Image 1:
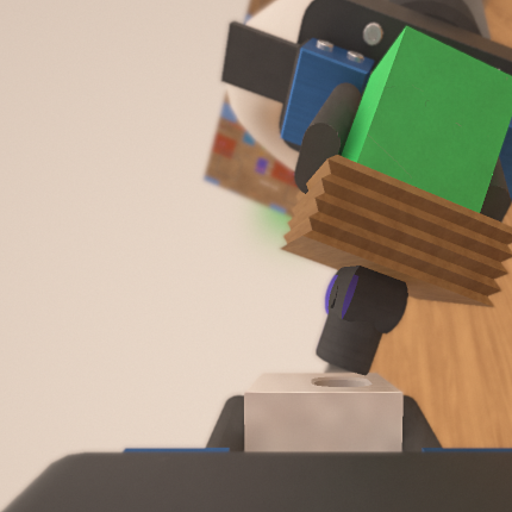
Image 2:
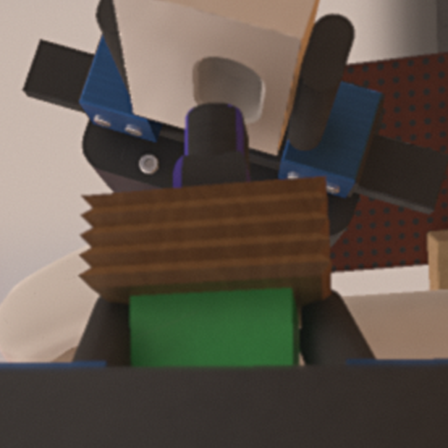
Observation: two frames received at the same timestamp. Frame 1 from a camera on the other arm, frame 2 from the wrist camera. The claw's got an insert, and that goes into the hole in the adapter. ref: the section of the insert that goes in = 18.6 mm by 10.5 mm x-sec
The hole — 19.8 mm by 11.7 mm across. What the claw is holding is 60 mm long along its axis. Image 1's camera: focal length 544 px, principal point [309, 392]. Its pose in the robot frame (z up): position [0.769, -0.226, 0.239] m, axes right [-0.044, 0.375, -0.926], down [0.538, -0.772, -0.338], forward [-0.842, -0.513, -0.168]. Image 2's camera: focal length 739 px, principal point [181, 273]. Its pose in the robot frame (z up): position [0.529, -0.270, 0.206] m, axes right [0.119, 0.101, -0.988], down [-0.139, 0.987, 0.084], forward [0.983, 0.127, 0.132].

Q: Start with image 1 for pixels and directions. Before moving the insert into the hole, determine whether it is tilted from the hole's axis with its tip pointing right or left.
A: Left
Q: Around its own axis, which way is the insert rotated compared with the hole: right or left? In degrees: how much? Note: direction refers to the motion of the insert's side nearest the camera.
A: Right, 9°
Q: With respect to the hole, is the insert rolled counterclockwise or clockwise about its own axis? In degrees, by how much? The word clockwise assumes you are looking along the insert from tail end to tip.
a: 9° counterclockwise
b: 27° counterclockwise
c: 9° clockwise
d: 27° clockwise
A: a
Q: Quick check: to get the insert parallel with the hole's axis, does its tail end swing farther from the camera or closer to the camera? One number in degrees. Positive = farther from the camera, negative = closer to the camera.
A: 0
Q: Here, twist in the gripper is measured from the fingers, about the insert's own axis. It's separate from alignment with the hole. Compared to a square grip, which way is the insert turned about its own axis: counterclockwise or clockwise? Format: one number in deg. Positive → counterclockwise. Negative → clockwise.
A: 9
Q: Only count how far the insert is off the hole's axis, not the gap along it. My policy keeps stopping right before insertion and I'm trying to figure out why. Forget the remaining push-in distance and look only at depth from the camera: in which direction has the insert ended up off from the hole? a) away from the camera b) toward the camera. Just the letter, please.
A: b
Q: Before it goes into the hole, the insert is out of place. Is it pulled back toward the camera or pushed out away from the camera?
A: Pulled back
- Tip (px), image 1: [340, 364]
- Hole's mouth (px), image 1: [340, 381]
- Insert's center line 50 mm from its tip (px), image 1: [422, 130]
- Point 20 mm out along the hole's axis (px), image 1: [341, 291]
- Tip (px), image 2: [217, 125]
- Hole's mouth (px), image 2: [227, 92]
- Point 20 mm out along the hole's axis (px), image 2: [192, 191]
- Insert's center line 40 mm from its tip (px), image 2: [221, 342]
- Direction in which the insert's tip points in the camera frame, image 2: [0.00, -0.96, 0.27]
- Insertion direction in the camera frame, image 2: [0.32, -0.91, 0.26]
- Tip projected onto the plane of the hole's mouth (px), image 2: [224, 106]
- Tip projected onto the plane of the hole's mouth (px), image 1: [339, 383]
